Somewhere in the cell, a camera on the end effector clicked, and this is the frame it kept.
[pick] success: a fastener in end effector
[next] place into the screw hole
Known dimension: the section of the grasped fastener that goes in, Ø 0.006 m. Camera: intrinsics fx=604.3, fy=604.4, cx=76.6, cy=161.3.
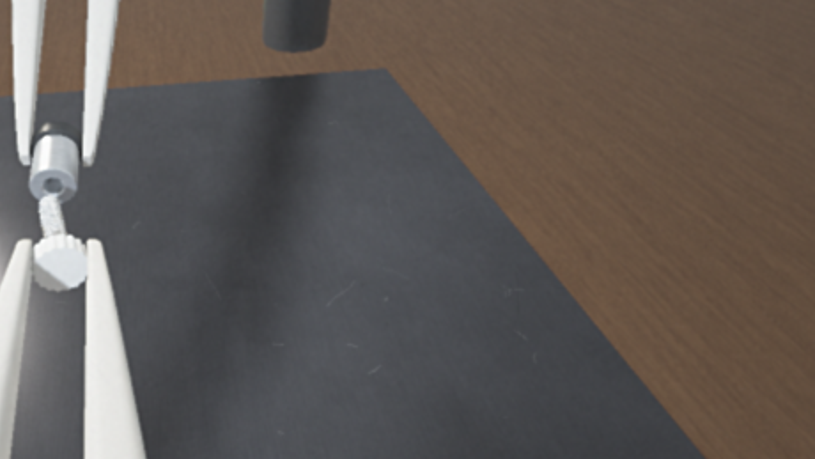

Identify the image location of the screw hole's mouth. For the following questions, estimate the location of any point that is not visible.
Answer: (53, 187)
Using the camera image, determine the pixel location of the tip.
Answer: (49, 204)
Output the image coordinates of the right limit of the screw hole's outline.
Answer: (63, 188)
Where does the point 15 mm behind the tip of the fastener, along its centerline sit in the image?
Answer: (55, 237)
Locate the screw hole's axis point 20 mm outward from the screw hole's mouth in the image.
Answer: (48, 233)
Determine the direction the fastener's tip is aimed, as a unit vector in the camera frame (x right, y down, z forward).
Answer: [-0.14, -0.53, 0.84]
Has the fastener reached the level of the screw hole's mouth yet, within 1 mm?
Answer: no
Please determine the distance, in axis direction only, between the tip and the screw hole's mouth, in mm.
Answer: 12
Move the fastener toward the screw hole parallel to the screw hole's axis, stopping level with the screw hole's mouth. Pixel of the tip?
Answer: (52, 178)
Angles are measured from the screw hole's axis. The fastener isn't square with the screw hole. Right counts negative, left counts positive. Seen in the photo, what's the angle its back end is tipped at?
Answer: -9°
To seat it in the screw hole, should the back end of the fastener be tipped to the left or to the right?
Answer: left
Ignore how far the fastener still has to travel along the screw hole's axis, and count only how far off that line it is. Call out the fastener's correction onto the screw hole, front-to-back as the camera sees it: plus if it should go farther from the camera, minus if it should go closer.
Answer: +3 mm
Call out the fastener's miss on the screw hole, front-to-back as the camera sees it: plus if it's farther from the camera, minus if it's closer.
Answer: -3 mm
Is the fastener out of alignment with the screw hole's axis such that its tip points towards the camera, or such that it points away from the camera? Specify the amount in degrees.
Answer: 6° away
